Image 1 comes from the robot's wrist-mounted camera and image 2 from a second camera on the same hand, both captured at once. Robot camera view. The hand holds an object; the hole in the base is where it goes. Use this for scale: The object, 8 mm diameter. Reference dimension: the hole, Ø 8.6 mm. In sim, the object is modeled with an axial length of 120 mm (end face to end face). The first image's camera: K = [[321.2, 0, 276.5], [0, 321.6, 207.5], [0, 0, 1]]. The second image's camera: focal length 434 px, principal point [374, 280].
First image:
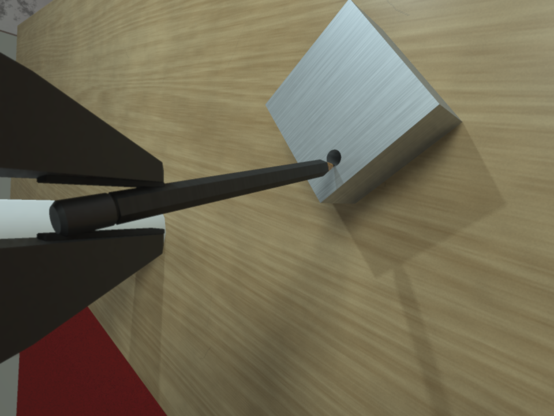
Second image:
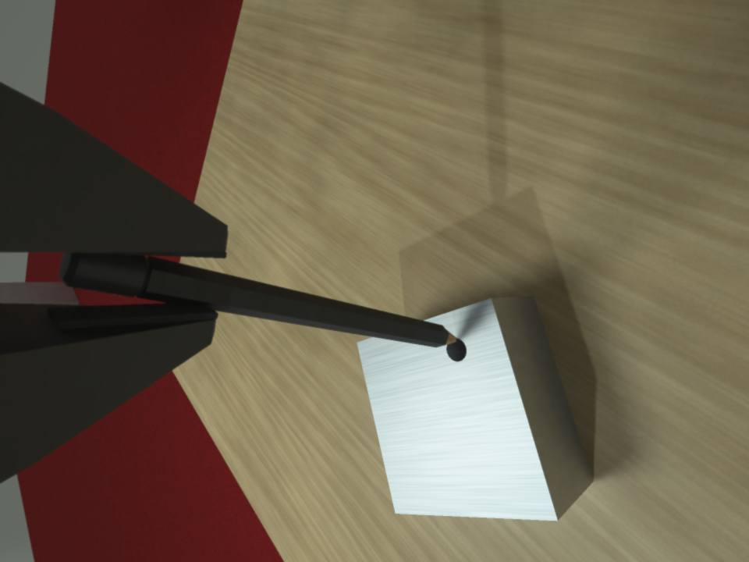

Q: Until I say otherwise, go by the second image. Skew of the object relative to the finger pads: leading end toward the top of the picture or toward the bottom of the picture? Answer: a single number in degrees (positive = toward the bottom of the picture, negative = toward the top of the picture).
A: 11.2
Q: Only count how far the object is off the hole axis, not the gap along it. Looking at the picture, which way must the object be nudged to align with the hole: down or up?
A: Down
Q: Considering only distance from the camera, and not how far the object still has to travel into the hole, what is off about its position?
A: It is too close to the camera
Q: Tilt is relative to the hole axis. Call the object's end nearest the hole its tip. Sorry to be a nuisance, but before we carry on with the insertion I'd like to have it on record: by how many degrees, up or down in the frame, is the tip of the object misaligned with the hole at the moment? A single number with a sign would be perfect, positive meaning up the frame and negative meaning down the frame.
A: -11.4°
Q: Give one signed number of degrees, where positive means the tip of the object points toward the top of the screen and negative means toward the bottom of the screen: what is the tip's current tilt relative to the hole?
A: -11.4
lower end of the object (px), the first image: [333, 165]
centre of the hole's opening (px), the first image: [333, 158]
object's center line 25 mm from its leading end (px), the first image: [306, 170]
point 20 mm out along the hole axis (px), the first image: [309, 153]
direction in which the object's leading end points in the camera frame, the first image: [0.62, -0.19, 0.76]
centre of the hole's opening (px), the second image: [456, 349]
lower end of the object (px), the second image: [457, 340]
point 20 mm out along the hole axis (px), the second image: [423, 356]
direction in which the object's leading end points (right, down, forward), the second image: [0.67, 0.20, 0.72]
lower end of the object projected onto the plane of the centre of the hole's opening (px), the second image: [458, 340]
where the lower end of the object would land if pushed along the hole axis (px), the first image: [334, 165]
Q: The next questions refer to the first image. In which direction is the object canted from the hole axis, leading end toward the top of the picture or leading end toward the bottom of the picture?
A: up
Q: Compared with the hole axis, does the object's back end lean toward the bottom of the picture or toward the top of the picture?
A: down
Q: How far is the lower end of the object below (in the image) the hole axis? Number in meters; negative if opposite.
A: 0.0035
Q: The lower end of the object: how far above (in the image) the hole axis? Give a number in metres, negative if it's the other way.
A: -0.0035
